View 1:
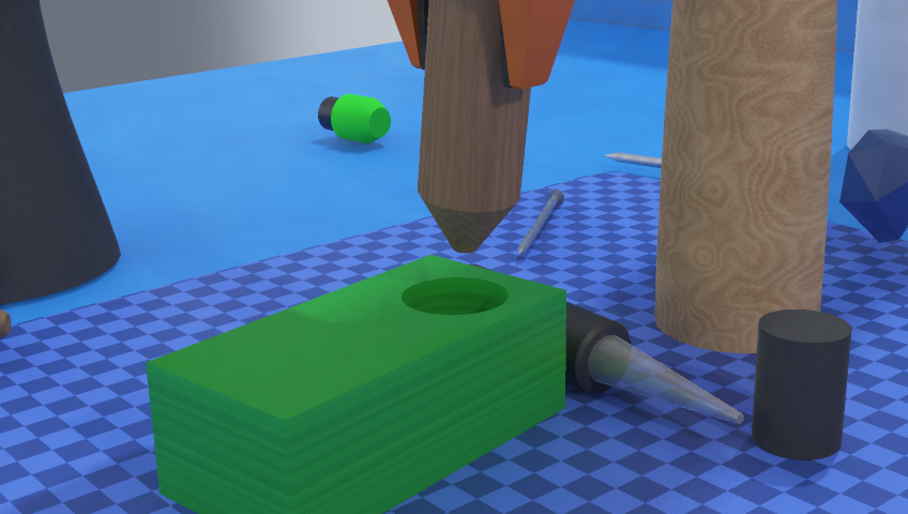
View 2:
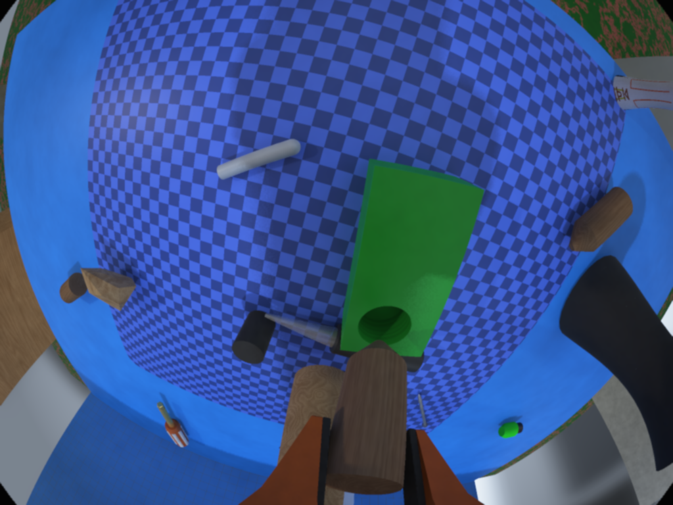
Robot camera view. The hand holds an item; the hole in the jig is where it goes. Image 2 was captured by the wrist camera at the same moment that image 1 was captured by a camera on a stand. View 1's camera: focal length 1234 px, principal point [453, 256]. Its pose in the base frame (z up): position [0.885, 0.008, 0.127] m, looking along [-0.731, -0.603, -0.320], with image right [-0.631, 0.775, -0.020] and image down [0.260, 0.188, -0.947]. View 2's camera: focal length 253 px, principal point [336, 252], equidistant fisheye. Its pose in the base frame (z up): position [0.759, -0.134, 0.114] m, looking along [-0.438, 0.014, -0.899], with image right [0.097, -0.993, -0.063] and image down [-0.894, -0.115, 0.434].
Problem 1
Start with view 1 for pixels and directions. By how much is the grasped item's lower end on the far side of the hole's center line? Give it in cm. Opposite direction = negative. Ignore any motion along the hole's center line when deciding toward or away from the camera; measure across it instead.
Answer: -0.29
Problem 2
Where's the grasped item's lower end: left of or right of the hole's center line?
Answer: right
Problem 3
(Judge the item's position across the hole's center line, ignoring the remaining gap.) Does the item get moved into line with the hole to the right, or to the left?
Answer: left
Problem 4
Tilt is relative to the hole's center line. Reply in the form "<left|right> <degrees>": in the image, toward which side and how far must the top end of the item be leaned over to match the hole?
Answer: left 5
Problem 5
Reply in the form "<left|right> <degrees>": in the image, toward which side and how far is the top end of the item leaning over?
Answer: right 5
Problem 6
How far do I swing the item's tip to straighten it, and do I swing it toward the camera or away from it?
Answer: 6°, toward the camera
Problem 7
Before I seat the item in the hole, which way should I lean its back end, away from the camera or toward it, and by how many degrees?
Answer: Away from the camera, by 6 degrees.
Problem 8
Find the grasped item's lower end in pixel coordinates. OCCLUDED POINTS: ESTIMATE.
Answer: [464, 248]
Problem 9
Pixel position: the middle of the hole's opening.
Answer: [455, 295]
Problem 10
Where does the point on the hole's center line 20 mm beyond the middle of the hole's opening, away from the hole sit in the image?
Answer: [453, 210]
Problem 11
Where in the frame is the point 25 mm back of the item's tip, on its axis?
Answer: [473, 141]
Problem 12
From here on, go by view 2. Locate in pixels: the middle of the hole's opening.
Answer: [384, 327]
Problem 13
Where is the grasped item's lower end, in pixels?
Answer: [379, 344]
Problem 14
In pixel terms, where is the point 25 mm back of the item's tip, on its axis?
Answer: [373, 394]
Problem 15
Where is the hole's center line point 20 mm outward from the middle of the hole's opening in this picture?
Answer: [389, 361]
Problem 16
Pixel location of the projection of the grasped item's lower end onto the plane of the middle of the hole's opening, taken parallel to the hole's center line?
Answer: [377, 325]
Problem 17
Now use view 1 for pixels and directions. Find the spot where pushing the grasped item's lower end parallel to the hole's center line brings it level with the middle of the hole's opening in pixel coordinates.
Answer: [465, 299]
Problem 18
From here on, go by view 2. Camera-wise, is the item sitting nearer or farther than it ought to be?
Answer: nearer
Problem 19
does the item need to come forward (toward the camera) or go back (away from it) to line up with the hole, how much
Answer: back, 1.8 mm
